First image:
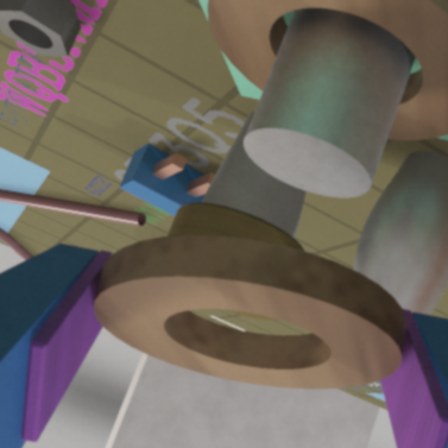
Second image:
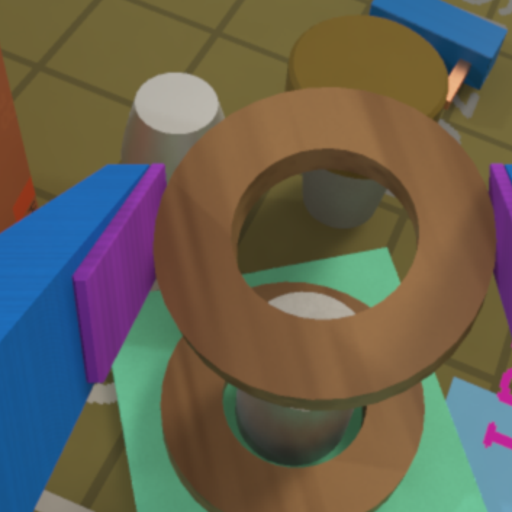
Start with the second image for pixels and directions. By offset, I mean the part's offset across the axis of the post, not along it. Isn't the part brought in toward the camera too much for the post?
No
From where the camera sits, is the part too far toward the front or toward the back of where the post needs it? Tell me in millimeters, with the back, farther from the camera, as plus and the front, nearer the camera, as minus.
+5.4 mm
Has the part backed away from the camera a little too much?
Yes
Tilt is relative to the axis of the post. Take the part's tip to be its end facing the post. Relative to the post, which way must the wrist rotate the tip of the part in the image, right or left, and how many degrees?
Left, 8 degrees
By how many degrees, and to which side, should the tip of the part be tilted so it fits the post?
8° to the left
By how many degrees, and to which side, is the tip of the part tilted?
8° to the right
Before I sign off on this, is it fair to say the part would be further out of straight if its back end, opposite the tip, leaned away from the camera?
No
